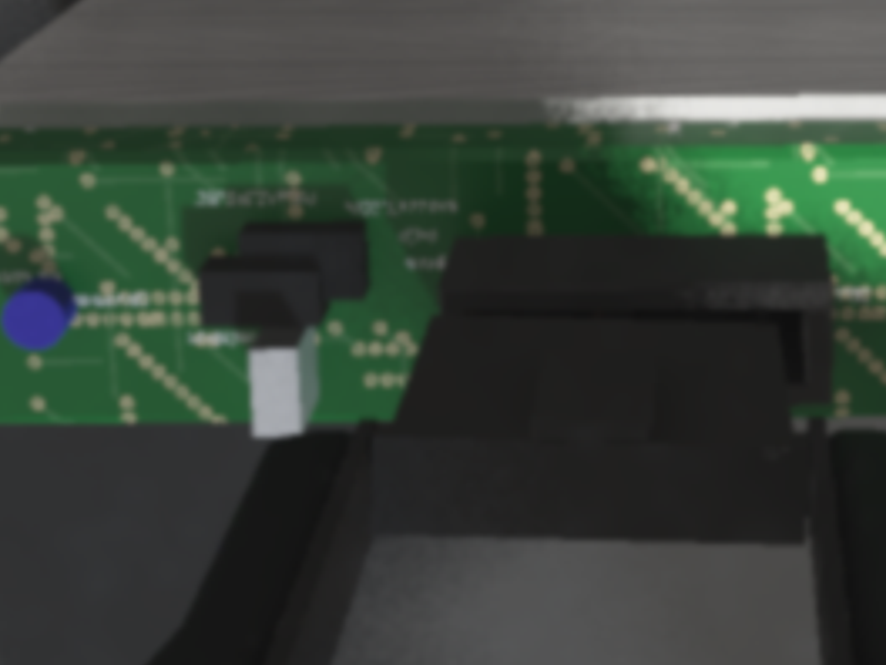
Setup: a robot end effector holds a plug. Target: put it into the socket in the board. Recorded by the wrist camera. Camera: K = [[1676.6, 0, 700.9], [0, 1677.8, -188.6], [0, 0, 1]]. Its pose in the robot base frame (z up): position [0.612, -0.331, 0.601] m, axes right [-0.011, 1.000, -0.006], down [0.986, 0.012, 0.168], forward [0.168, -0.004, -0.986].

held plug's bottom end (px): [603, 355]
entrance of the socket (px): [636, 348]
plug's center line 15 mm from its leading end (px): [593, 458]
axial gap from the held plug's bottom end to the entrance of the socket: 1.6 mm
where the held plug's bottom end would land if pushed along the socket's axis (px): [605, 344]
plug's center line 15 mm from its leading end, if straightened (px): [588, 475]
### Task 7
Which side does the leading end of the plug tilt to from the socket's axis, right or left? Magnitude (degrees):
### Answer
left, 1°
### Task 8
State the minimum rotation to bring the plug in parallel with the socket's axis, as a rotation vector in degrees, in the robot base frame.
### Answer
[1, 4, 0]
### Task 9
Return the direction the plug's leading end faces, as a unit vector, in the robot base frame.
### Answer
[0.08, -0.02, -1.00]
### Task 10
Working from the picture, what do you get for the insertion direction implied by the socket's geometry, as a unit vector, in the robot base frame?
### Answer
[0.00, 0.00, -1.00]
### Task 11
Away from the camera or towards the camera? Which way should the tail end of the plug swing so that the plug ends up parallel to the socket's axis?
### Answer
away
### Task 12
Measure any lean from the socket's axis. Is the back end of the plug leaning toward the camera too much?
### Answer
Yes
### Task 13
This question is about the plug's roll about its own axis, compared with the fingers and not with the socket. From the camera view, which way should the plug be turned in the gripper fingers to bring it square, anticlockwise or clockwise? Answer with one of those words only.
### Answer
anticlockwise
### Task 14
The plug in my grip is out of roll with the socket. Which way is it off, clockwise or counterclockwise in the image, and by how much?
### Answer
Clockwise, by 3°.
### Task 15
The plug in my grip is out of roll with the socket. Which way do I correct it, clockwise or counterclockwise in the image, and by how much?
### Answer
Counterclockwise, by 3°.
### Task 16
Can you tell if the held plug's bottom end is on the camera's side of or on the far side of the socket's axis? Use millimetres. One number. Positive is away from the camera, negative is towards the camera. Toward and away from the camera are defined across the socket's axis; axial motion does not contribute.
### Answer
0.0
